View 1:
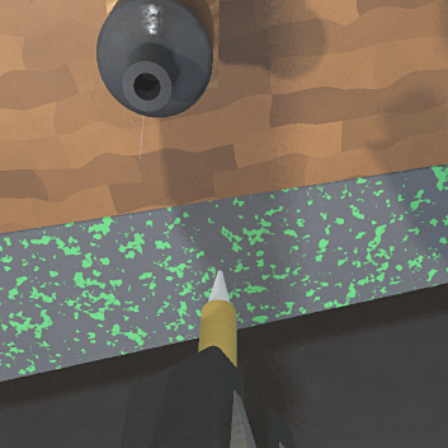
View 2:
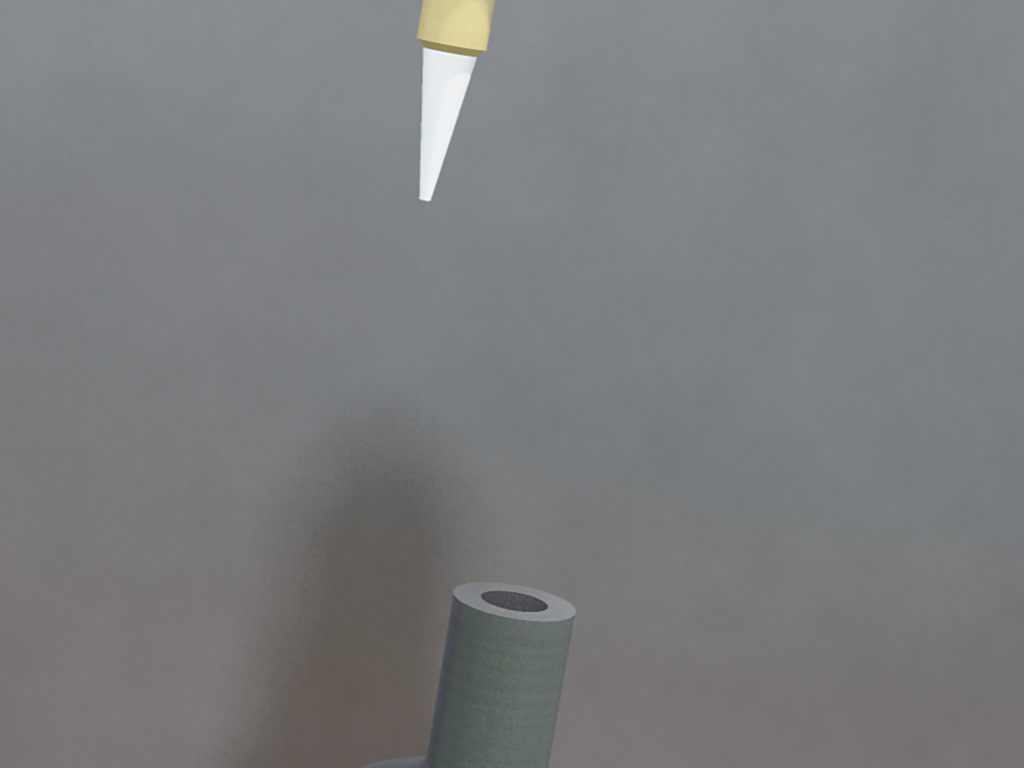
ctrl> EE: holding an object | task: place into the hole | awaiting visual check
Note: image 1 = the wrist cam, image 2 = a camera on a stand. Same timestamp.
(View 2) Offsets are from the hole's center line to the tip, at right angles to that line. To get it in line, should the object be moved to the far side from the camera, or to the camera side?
To the camera side, 37.0 mm.
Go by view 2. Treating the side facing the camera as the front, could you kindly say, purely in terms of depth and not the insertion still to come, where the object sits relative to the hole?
Behind it
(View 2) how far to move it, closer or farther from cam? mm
closer, 37.0 mm
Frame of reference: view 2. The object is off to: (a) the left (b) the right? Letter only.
a
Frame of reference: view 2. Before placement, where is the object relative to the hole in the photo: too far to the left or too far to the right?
It's too far to the left.
